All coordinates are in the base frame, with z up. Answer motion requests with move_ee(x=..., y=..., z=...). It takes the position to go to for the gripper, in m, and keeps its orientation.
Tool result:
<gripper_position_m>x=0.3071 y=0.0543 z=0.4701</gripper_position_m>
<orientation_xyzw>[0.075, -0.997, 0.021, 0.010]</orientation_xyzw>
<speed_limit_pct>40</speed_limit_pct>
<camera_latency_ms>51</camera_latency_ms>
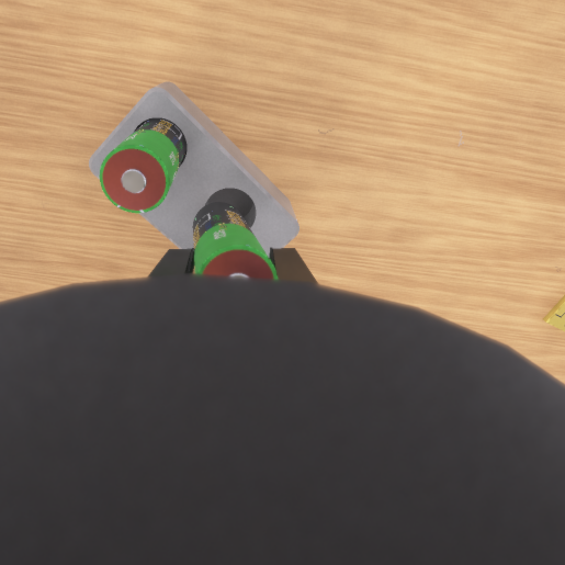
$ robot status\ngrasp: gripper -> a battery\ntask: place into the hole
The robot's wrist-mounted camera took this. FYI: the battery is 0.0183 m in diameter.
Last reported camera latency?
51 ms
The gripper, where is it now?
x=0.3071 y=0.0543 z=0.4701
